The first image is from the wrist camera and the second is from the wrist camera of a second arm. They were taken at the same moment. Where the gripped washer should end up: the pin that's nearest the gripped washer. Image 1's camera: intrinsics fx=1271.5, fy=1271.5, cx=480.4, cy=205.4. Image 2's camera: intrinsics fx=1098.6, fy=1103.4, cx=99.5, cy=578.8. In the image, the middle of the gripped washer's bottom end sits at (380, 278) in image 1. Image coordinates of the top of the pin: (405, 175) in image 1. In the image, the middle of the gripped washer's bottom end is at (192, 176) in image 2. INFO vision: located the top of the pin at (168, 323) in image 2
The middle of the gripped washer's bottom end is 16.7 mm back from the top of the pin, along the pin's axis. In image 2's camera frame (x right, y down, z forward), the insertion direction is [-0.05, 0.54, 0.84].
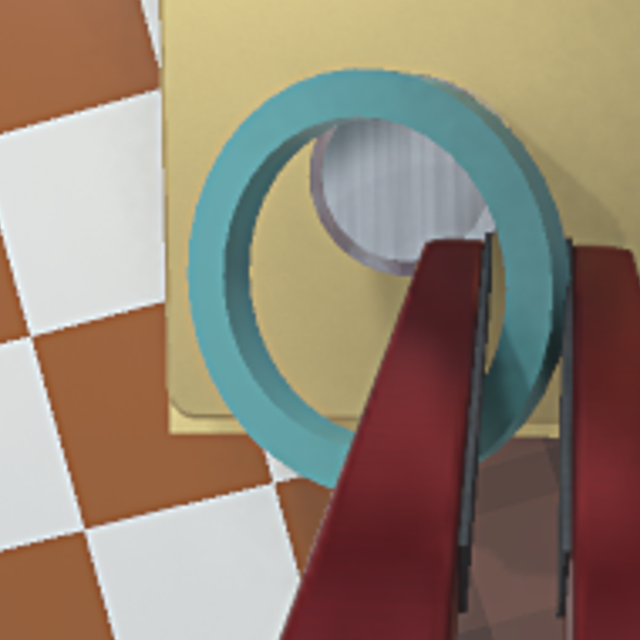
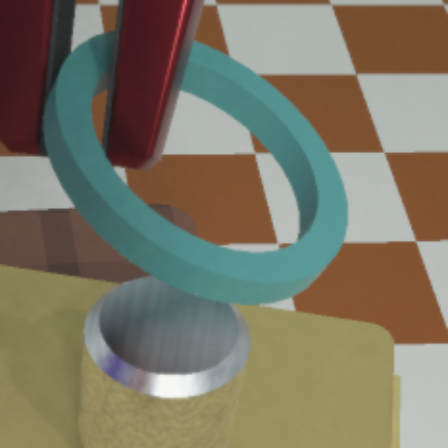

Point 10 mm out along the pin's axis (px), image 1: (390, 178)
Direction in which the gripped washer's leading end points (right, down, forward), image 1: [0.45, -0.03, 0.89]
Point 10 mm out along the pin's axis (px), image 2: (176, 267)
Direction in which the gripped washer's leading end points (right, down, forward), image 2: [-0.39, 0.44, 0.81]
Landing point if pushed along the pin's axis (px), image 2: (178, 275)
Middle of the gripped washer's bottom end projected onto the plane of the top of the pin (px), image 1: (406, 263)
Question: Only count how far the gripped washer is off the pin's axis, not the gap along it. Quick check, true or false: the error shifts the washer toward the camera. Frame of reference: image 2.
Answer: False
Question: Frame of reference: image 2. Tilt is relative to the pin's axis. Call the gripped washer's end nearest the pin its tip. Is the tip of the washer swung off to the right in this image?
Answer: No.
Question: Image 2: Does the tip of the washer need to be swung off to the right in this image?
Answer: Yes.
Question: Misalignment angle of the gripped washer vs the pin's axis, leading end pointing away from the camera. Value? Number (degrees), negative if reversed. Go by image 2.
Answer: 2
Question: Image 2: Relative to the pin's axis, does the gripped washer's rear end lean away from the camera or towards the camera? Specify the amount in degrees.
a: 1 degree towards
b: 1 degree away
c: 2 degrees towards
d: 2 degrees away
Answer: c
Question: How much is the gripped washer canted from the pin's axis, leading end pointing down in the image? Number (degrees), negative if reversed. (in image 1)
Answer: 1
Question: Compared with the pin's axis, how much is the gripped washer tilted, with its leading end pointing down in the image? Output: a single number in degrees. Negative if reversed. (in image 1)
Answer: 1
